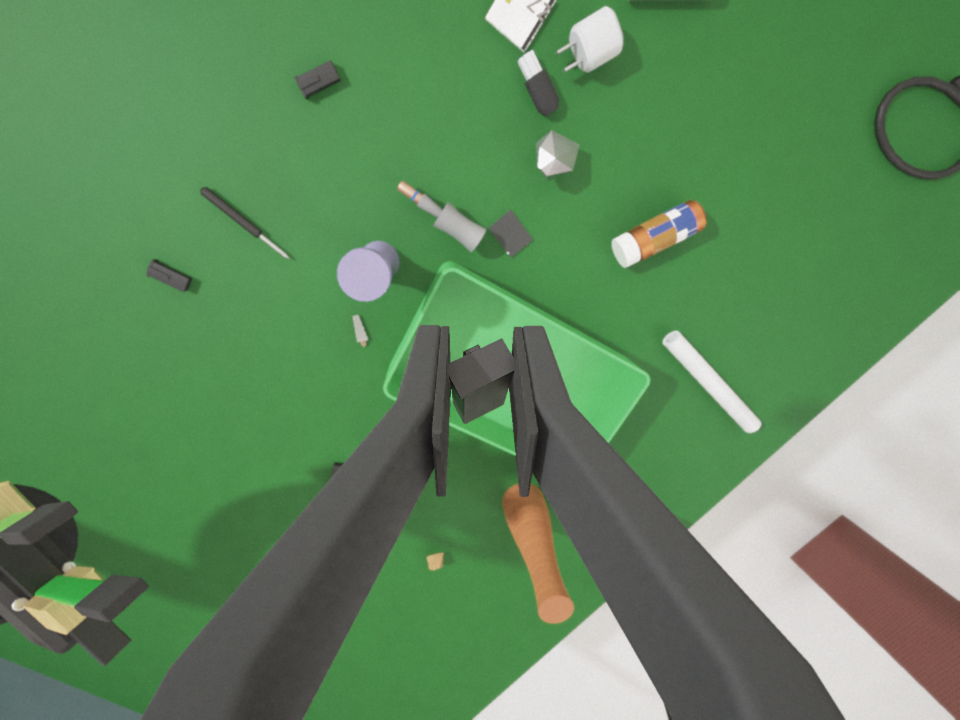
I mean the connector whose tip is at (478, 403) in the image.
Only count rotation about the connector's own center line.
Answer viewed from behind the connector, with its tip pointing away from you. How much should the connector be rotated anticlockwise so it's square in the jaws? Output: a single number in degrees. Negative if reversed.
-28
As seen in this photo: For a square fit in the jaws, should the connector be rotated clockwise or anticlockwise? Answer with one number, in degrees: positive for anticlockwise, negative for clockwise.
-28
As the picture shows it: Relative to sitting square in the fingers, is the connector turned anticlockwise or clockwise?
Anticlockwise
